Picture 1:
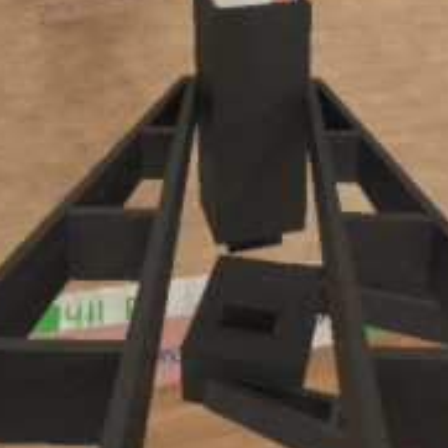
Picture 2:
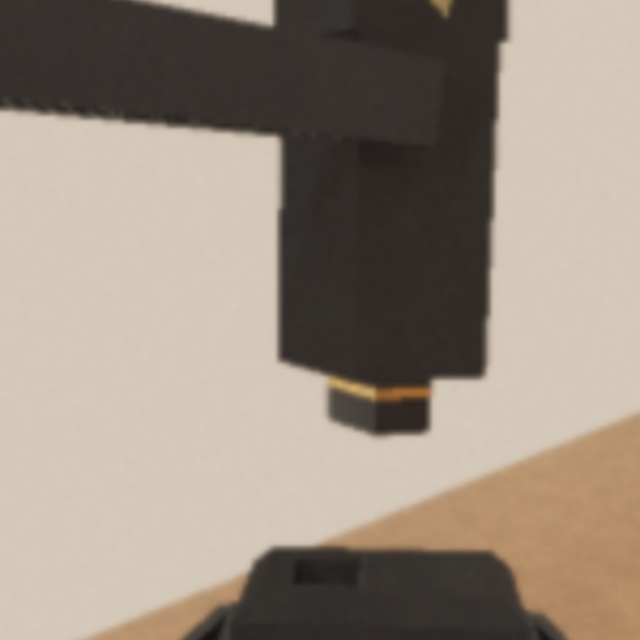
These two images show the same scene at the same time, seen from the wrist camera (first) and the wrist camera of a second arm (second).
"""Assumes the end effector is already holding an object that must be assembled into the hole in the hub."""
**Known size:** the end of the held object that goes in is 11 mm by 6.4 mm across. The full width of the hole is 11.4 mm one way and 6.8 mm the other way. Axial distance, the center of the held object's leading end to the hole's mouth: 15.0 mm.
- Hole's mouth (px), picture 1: (247, 316)
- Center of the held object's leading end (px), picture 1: (251, 239)
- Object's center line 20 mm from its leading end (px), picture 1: (250, 153)
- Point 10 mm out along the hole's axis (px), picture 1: (247, 276)
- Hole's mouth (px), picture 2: (326, 568)
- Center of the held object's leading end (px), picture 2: (377, 427)
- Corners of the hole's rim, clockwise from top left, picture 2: (298, 553), (360, 555), (358, 584), (290, 582)
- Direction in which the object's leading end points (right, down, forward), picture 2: [-0.03, 0.97, 0.22]
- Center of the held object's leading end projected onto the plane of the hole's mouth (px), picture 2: (373, 568)
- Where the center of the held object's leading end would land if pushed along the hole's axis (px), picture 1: (251, 299)
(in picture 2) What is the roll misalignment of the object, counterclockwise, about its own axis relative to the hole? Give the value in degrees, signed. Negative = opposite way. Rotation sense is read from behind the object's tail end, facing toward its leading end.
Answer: 28
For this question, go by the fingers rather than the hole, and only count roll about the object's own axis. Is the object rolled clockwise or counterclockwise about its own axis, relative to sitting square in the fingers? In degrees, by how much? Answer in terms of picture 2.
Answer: 16° counterclockwise
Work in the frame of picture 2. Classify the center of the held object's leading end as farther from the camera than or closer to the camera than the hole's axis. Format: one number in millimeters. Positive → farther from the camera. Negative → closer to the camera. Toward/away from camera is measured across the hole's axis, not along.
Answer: 0
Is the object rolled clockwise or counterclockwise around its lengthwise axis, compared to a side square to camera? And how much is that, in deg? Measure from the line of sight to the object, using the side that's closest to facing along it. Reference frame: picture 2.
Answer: 28° counterclockwise
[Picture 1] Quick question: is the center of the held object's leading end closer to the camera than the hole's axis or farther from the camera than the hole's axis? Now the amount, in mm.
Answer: 5 mm farther
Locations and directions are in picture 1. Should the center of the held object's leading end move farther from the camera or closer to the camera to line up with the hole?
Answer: Closer
